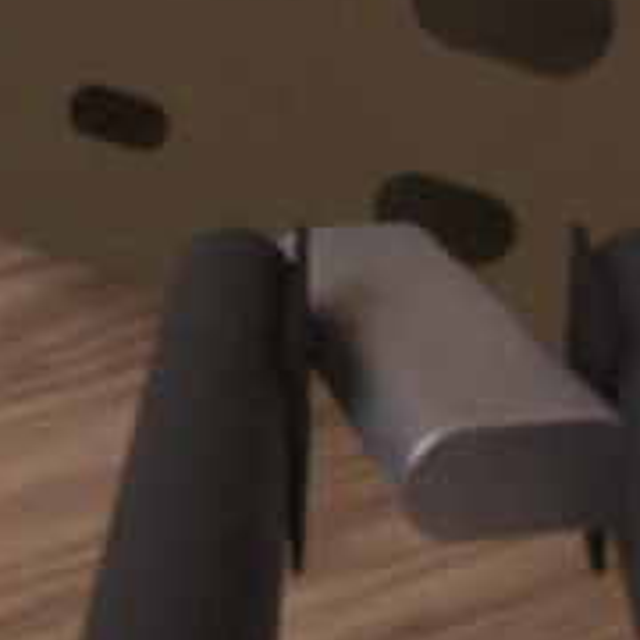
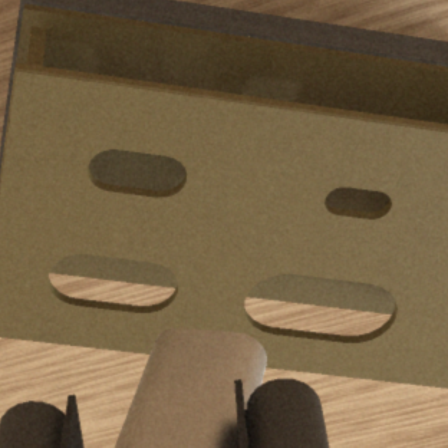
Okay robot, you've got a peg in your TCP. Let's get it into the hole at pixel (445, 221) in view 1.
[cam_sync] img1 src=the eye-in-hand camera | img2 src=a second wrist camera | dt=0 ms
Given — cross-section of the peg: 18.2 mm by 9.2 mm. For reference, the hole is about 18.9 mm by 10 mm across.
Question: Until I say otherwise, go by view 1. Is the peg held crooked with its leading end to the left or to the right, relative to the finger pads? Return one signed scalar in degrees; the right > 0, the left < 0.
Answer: -14

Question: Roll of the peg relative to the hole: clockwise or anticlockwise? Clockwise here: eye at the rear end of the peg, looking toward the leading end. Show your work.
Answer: Across its leading end, its midline runs from (264, 275) to (439, 264)
Matched to the hole, that would run from (268, 248) to (434, 289)
So it's rolled about 17° anticlockwise
=> Anticlockwise

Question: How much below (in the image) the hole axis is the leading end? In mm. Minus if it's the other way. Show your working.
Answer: Leading end at (352, 269), hole at (445, 221)
Gap along the axis ≈ 44.9 mm
Pushed straight in, it lands at (360, 197)
Its miss has a component of 23.0 px toward the top of the picture
Scale that way ≈ 7.79 px/mm
Offset = 23.0 / 7.79 = 3.0 mm
=> -3.0

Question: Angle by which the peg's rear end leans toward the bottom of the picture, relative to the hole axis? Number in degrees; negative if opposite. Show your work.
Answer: Leading end at (352, 269)
50 mm back along its center line: (521, 473)
If it were straight, that would be at (336, 415)
The difference has a component of 65.4 px toward the bottom of the picture
At about 13.78 px/mm, that's 65.4 / 13.78 = 4.7 mm
Its rear end leans asin(4.7 / 50) = 5° that way, so its leading end points toward the top of the picture
=> +5

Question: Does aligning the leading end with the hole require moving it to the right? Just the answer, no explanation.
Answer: Yes
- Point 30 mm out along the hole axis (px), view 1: (455, 268)
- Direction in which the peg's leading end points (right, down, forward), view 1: [-0.24, -0.23, 0.94]
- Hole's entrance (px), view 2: (137, 174)
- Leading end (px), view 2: (210, 351)
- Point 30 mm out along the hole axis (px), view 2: (139, 281)
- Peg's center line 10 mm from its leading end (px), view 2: (196, 395)
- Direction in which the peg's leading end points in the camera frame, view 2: [0.24, -0.48, 0.84]
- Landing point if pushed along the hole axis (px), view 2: (195, 180)

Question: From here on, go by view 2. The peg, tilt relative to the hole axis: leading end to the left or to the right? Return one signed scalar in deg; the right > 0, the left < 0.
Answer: +15

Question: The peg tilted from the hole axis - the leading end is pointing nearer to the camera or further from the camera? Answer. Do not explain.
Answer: Further
